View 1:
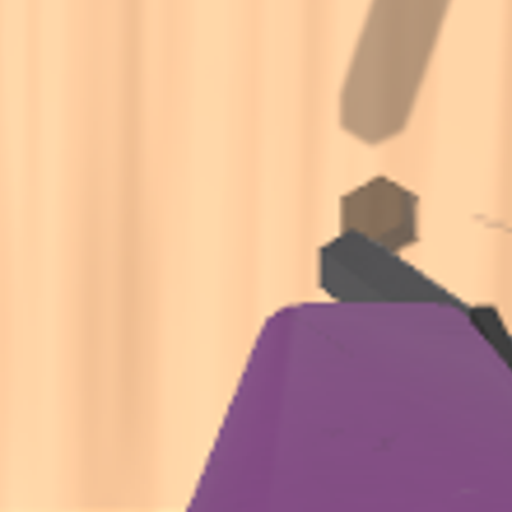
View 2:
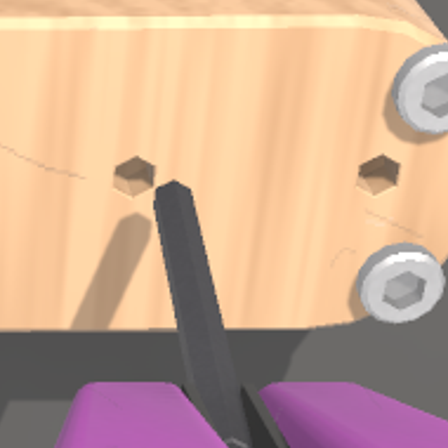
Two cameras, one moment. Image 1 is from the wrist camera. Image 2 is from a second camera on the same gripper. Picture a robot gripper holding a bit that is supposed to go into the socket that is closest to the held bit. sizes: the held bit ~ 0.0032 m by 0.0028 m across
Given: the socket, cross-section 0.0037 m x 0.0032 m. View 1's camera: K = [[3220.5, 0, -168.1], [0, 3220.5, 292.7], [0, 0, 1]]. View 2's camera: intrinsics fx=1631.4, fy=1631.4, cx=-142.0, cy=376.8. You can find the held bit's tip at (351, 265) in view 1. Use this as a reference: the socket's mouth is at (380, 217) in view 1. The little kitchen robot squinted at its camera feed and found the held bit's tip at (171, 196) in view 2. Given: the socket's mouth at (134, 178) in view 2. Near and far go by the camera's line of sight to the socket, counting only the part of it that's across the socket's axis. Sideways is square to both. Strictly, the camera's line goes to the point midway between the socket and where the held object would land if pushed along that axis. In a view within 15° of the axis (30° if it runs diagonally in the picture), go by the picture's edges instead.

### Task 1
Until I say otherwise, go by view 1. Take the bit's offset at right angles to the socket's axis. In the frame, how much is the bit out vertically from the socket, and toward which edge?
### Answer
1 mm, toward the bottom edge
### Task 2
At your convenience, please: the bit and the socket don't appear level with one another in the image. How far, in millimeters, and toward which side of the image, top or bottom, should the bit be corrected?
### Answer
Toward the top, 1 mm
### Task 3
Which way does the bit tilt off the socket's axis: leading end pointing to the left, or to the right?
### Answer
left
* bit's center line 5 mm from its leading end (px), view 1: (377, 286)
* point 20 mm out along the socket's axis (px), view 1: (471, 311)
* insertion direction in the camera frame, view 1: [0.00, -0.20, 0.98]
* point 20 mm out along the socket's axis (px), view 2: (174, 305)
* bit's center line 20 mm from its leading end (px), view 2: (202, 339)
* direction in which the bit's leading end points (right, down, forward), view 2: [0.05, -0.57, 0.82]
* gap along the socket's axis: 5 mm
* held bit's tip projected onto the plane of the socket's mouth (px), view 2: (161, 166)
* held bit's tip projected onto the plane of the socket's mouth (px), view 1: (331, 242)
